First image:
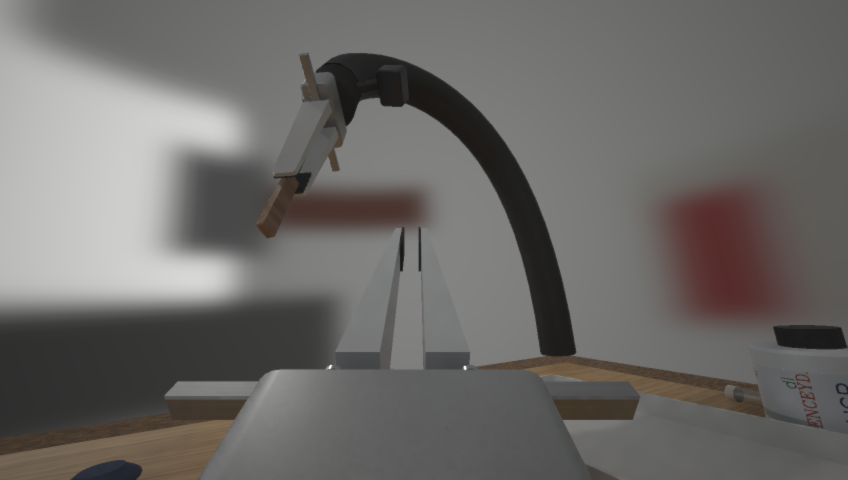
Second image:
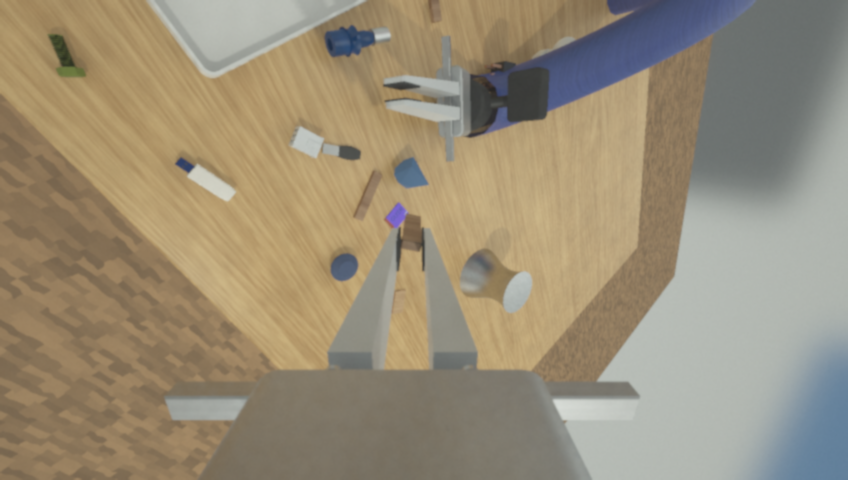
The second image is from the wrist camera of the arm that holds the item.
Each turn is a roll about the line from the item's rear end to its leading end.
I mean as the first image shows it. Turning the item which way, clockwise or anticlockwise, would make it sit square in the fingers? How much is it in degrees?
Clockwise, 12°
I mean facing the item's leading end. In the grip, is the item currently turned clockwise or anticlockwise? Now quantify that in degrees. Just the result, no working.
Anticlockwise, 12°
